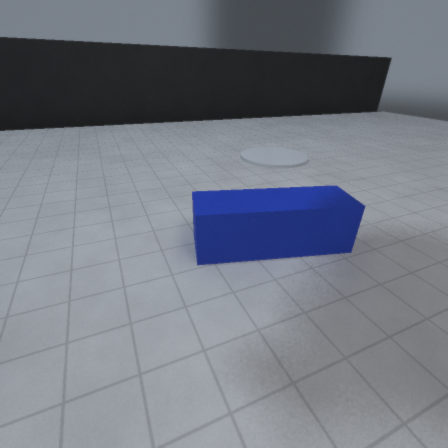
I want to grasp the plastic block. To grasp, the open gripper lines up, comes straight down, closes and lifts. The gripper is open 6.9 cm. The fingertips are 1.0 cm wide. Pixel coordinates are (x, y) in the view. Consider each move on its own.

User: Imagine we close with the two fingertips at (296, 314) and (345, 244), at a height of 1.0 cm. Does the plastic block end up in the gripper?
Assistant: No

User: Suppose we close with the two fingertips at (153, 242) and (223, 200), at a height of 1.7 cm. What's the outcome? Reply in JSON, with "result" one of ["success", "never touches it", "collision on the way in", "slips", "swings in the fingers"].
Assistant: {"result": "slips"}

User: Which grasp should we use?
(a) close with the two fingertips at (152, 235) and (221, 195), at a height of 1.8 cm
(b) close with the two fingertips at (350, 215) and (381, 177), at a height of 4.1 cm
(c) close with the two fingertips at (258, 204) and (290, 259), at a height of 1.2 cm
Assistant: (c)
